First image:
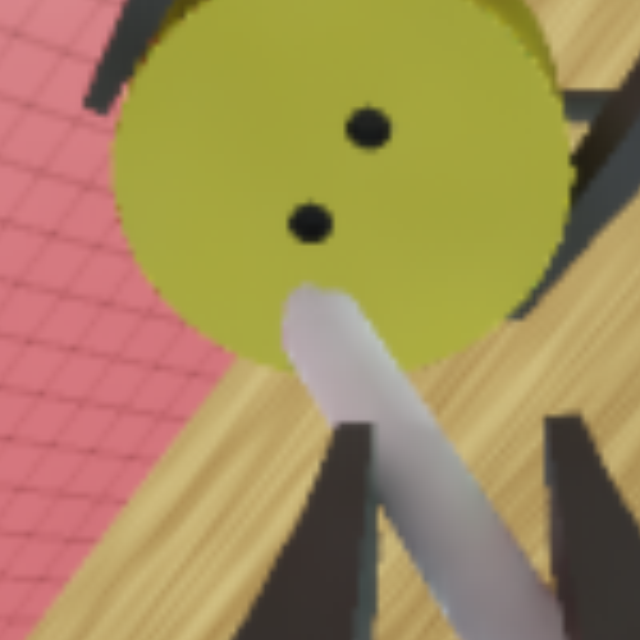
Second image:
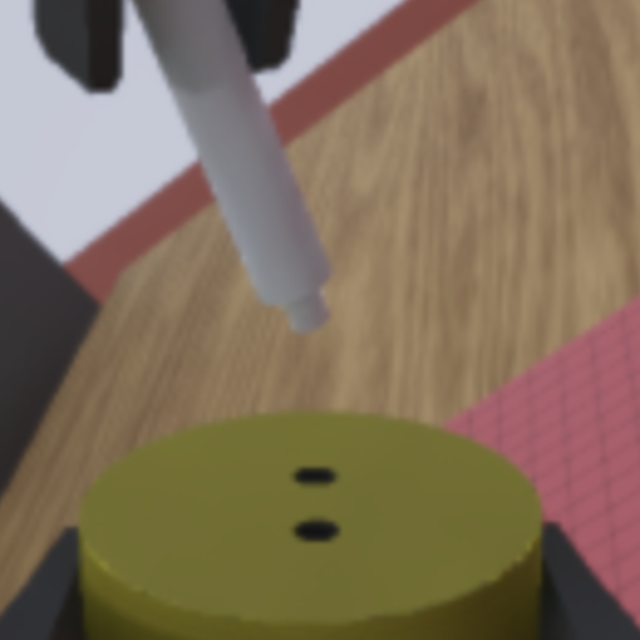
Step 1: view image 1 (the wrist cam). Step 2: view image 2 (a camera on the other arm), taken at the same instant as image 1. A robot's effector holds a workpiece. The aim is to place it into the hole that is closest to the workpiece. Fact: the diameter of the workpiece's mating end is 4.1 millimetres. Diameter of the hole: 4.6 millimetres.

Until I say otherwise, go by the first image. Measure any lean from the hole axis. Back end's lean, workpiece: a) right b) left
a
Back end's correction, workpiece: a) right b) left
b
